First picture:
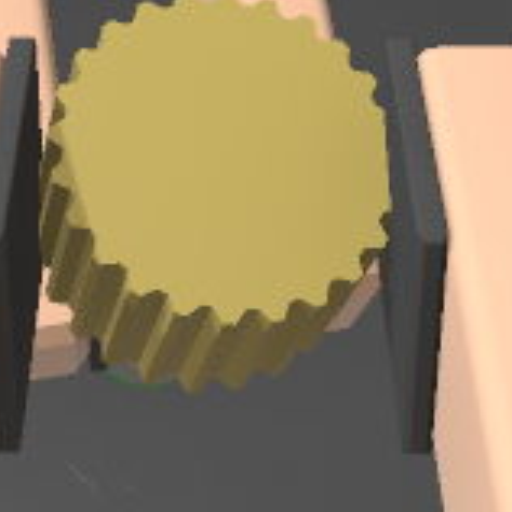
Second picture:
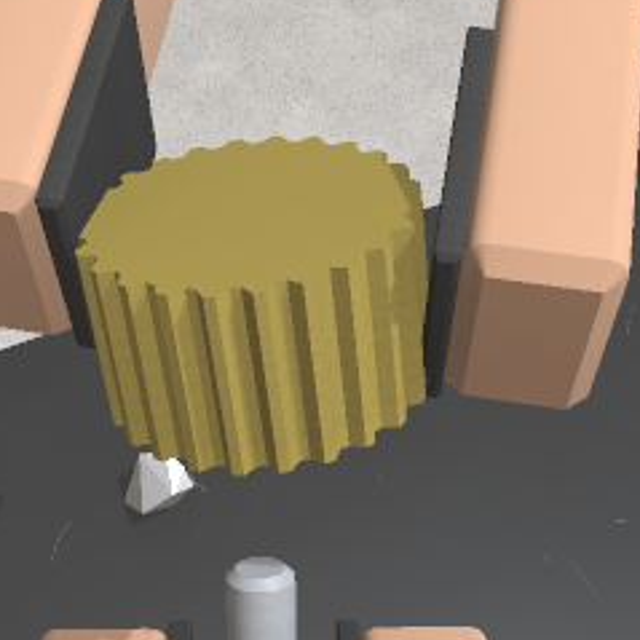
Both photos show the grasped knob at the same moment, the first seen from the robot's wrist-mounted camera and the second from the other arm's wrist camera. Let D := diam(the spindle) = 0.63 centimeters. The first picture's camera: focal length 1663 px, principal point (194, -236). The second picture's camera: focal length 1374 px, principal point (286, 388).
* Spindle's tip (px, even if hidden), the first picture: (190, 290)
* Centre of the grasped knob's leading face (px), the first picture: (193, 226)
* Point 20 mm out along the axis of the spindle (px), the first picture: (215, 270)
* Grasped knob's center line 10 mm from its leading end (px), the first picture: (215, 176)
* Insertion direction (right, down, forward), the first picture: [-0.10, 0.38, 0.92]
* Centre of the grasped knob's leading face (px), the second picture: (270, 376)
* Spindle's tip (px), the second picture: (260, 567)
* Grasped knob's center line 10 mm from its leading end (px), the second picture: (255, 272)
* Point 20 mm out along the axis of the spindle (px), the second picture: (256, 358)
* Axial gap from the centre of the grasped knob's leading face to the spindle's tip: 20 mm
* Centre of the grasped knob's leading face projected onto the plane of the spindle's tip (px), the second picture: (273, 586)
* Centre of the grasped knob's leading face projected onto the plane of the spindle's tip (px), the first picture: (172, 251)

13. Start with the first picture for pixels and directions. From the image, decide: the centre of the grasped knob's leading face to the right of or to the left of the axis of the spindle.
Left

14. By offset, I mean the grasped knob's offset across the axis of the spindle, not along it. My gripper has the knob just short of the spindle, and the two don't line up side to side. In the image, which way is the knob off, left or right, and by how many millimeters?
Left, 2 mm

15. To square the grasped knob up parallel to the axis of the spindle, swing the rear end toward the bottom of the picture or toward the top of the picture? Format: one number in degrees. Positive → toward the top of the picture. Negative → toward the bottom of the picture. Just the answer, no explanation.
-15.5

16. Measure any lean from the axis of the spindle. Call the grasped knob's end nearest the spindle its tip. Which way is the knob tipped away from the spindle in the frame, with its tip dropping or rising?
dropping

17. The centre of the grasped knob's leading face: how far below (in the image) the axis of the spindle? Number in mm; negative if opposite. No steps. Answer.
-4

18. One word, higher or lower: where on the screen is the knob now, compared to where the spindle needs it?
higher

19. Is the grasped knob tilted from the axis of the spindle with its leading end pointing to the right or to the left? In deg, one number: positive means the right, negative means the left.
-3.8
